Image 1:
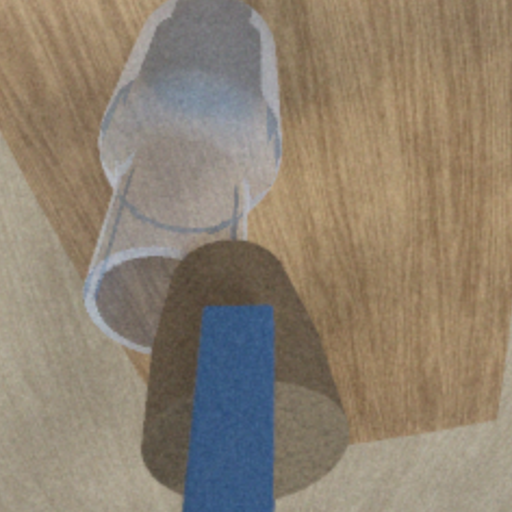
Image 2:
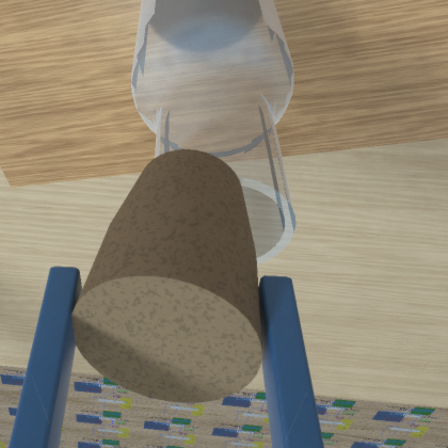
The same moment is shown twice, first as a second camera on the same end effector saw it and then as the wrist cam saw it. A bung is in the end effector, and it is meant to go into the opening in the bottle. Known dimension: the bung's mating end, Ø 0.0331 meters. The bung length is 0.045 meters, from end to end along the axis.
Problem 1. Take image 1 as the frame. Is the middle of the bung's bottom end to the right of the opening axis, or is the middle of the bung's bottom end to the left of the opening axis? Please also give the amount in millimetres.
right, 14.6 mm

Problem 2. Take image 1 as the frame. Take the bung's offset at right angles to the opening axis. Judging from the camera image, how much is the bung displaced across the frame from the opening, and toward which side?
14.6 mm toward the right

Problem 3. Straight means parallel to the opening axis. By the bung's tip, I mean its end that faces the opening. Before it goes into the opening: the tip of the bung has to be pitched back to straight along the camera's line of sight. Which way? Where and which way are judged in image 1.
Toward the lens

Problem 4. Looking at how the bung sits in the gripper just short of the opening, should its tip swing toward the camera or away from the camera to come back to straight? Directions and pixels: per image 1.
Its tip should swing 8° toward the camera.

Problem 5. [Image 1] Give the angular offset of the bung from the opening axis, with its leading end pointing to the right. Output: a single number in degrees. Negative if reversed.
-5

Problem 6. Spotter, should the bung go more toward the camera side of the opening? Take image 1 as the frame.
No

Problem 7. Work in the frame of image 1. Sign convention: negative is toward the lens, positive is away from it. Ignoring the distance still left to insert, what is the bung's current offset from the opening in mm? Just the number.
-12.5
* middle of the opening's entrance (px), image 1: (163, 307)
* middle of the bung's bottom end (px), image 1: (228, 288)
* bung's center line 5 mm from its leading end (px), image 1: (230, 302)
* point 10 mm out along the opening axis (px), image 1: (157, 339)
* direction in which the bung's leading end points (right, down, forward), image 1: [-0.03, -0.51, 0.86]
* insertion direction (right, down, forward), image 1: [0.08, -0.63, 0.78]
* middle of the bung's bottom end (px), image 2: (189, 192)
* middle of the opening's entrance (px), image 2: (222, 227)
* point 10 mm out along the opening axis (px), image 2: (224, 257)
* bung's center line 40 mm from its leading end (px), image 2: (166, 323)
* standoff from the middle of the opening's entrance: 3.3 mm
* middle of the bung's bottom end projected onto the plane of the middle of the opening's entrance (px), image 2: (189, 183)
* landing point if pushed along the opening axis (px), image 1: (229, 278)
